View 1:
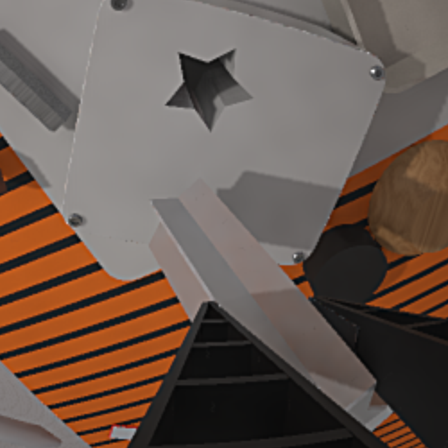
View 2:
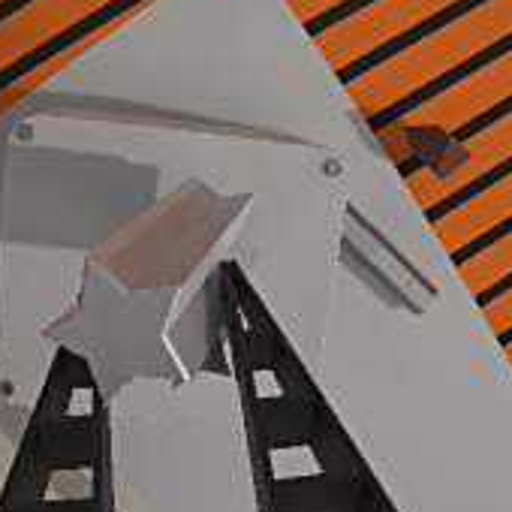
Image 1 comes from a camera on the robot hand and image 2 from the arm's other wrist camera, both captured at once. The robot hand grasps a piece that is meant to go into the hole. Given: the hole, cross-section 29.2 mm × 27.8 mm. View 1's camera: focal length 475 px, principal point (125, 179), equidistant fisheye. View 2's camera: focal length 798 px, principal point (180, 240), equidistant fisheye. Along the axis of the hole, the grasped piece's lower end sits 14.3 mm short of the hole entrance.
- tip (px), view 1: (183, 216)
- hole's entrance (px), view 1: (209, 87)
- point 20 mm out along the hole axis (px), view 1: (220, 109)
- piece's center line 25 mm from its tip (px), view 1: (215, 261)
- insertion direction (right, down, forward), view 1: [0.00, -0.48, 0.88]
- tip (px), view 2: (215, 224)
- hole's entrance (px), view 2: (195, 345)
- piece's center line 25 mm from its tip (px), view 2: (195, 247)
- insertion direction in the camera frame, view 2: [-0.05, -0.21, 0.98]
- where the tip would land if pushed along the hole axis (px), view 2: (211, 215)
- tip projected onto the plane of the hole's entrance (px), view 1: (178, 194)
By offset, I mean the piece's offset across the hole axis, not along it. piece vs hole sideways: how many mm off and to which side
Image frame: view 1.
20.3 mm, left
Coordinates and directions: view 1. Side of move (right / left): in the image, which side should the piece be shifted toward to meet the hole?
Right
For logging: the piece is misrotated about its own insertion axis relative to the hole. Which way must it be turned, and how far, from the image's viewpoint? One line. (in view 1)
clockwise 12 degrees
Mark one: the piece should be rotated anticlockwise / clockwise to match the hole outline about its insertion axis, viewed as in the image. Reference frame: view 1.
clockwise
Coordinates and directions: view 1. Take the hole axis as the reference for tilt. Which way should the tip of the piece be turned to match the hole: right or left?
Right
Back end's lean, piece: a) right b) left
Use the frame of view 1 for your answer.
a
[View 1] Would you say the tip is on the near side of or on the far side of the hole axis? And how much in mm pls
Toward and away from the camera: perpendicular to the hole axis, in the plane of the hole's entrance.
far side, 34.1 mm
